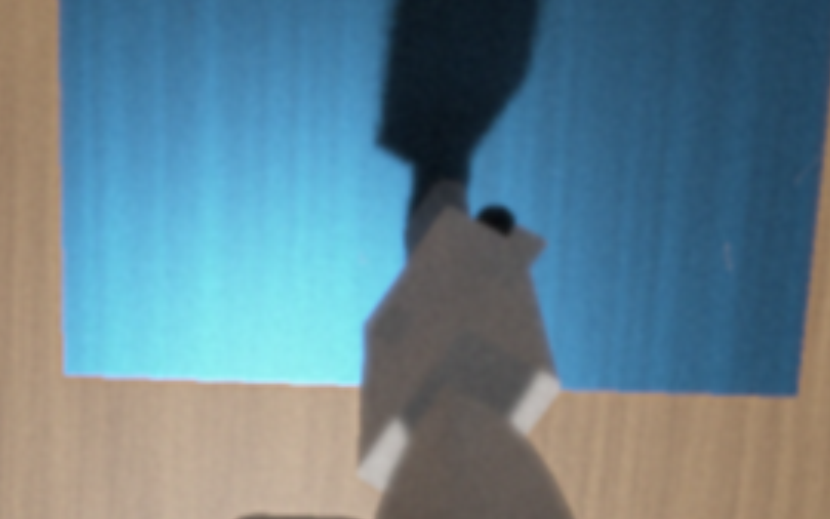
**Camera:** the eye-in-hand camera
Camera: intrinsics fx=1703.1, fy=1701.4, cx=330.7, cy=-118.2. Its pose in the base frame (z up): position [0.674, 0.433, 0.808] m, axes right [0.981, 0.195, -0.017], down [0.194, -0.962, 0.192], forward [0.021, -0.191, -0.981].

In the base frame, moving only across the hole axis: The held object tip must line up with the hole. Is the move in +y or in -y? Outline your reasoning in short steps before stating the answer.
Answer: Move right ≈ 4.1 mm, along [0.95, 0.32, 0.01]
Move away from the camera ≈ 3.1 mm, along [0.32, -0.94, -0.07]
y: 4.1 × 0.32 + 3.1 × -0.94 = -1.6 mm
So: -y

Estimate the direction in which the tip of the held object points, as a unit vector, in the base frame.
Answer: [-0.02, 0.07, -1.00]

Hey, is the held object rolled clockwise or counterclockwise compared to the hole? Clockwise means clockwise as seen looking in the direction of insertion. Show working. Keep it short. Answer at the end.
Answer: Across its tip, its midline runs from [419, 205] to [451, 224]
Matched to the hole, that would run from [415, 214] to [454, 215]
So it's rolled about 31° clockwise
So: Clockwise

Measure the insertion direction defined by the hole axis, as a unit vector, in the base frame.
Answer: [-0.01, 0.07, -1.00]

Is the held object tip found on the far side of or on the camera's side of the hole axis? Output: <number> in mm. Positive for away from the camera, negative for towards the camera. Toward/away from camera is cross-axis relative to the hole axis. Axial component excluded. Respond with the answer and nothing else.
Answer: -3.1

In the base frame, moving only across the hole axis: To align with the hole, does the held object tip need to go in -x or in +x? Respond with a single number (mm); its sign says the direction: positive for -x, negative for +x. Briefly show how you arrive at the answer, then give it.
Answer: Move right ≈ 4.1 mm, along [0.95, 0.32, 0.01]
Move away from the camera ≈ 3.1 mm, along [0.32, -0.94, -0.07]
x: 4.1 × 0.95 + 3.1 × 0.32 = 4.9 mm
So: -4.9

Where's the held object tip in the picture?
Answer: [435, 215]

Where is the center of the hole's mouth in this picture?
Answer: [493, 245]

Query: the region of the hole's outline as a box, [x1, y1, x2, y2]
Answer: [470, 204, 516, 285]

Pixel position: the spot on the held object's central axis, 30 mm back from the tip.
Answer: [460, 450]

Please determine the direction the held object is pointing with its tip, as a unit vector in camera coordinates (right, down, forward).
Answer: [0.01, -0.26, 0.96]

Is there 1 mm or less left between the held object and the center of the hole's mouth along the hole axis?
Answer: Yes

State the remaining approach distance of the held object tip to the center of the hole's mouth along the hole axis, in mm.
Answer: 0.2 mm

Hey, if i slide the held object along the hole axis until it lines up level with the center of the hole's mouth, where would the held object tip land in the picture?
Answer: [435, 214]

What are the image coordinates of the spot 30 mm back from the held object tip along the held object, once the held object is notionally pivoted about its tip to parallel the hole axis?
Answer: [455, 450]

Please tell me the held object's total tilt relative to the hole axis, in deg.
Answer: 0 deg
